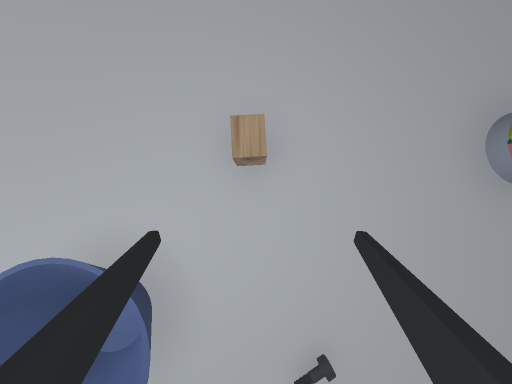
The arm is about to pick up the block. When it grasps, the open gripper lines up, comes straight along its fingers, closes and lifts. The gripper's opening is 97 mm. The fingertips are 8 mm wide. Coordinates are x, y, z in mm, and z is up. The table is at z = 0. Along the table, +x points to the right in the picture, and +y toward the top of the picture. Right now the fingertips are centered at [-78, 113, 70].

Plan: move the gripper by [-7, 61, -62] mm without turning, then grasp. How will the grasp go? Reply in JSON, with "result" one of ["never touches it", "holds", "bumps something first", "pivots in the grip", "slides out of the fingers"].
{"result": "holds"}

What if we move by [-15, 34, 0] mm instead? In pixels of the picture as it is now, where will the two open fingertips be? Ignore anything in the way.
[132, 168] and [323, 168]

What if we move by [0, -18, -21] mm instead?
[176, 260] and [337, 260]

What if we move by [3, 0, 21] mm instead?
[140, 245] and [390, 245]

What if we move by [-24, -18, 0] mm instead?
[109, 272] and [306, 273]
